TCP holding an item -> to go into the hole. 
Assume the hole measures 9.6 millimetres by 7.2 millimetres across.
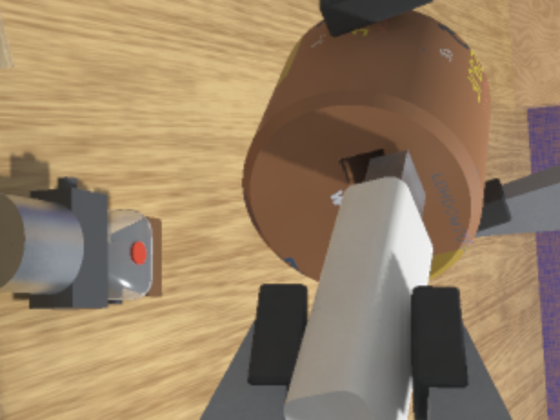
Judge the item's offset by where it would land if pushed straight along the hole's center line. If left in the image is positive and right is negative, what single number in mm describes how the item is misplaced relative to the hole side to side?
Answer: -3.8 mm
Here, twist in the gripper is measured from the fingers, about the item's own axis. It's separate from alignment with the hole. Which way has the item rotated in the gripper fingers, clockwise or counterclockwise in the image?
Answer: Counterclockwise
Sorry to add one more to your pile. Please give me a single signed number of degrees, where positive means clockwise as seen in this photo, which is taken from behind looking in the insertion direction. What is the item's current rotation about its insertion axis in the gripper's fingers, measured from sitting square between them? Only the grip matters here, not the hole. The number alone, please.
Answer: -22
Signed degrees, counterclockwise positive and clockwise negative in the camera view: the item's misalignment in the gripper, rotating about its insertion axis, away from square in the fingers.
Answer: 22°
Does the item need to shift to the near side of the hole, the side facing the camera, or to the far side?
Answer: far
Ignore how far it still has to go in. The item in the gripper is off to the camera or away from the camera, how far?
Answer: To the camera, 2.3 mm.
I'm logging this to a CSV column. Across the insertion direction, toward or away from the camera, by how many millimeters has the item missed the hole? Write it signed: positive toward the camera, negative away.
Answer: 2.3
